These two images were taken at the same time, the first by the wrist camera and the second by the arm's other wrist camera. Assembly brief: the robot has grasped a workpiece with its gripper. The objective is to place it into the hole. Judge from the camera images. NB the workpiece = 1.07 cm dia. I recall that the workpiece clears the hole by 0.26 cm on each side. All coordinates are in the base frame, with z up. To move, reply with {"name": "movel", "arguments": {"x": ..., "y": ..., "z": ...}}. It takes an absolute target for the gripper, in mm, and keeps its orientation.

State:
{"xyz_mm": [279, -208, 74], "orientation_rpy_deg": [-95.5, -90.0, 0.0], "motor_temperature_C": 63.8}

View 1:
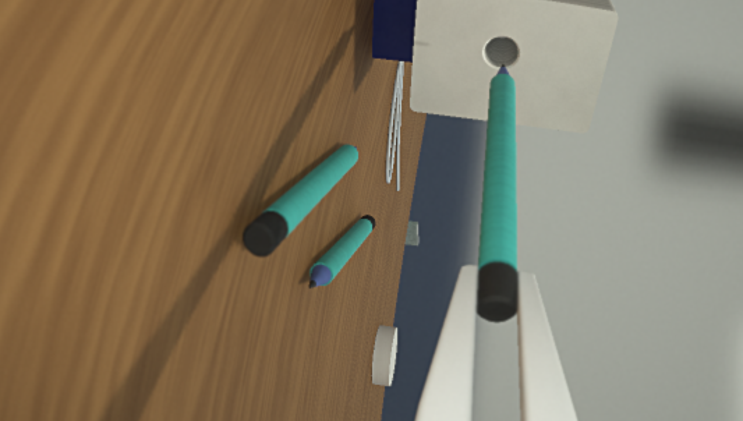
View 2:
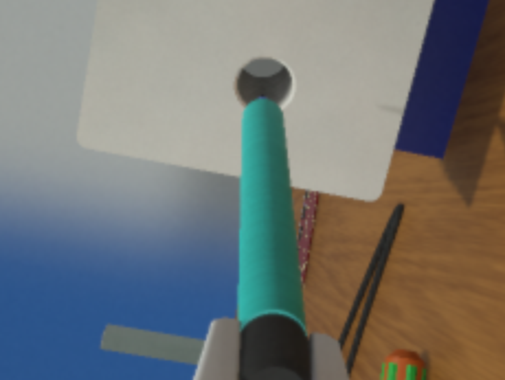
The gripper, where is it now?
[279, -208, 74]

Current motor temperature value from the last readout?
63.8 C
